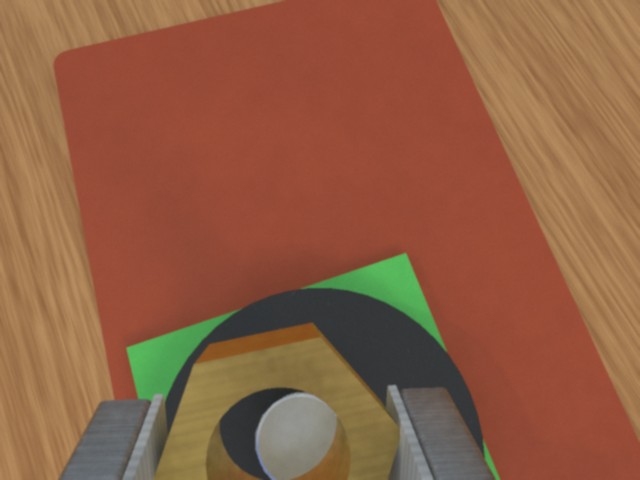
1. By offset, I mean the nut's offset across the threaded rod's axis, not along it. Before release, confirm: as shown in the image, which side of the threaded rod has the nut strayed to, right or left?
Left

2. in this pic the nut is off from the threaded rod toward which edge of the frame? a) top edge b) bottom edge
a

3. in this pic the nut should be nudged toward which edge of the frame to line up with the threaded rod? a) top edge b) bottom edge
b

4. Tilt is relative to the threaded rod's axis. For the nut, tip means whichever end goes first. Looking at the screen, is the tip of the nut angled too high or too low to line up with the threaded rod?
Too high

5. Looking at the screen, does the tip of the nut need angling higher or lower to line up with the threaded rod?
Lower

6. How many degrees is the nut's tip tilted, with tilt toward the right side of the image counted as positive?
-3°
